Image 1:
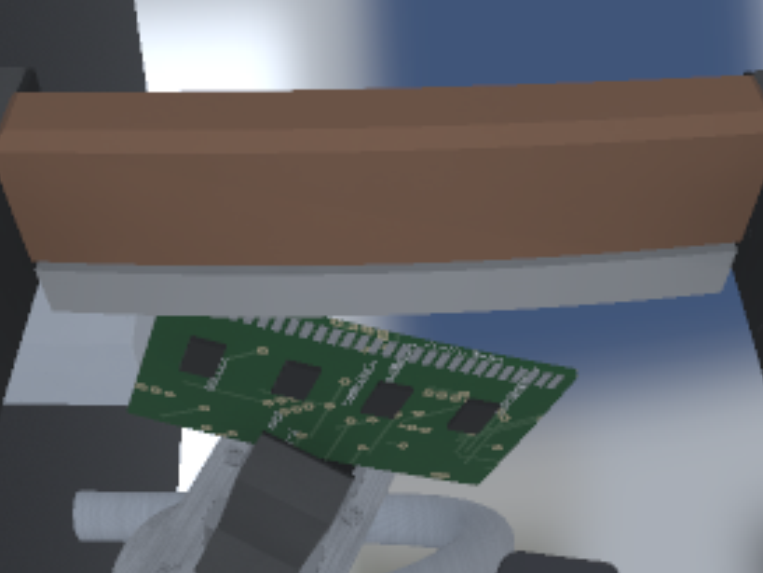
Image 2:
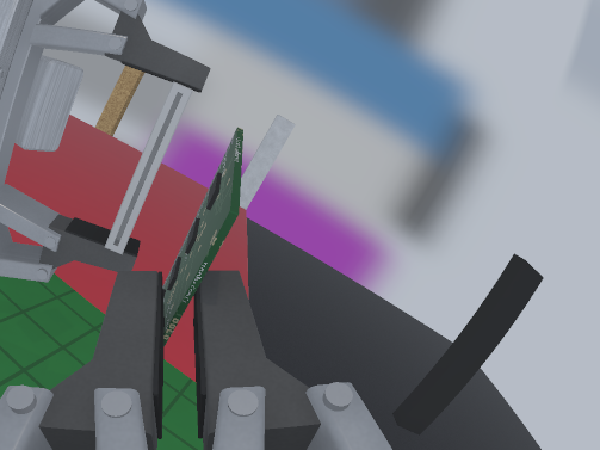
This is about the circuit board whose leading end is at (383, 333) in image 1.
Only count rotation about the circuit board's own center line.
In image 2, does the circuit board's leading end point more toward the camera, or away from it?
Away

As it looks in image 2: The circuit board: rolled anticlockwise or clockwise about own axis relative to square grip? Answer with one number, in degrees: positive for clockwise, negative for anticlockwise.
19.4
